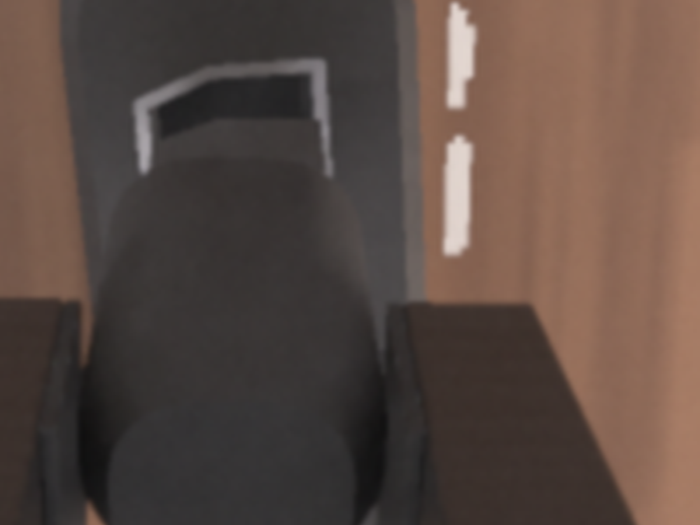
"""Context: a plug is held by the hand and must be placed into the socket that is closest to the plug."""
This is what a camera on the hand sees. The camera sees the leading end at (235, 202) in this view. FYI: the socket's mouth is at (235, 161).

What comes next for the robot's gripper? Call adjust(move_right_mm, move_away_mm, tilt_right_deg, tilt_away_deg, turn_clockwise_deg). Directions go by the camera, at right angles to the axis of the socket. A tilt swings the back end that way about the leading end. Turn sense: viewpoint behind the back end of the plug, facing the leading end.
adjust(0.0, -0.2, 0, 0, -5)
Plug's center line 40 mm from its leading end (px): (232, 465)
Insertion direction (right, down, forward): [0.00, -0.41, 0.91]
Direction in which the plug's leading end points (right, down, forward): [0.00, -0.41, 0.91]
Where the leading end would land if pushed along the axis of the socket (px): (235, 163)
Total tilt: 0°
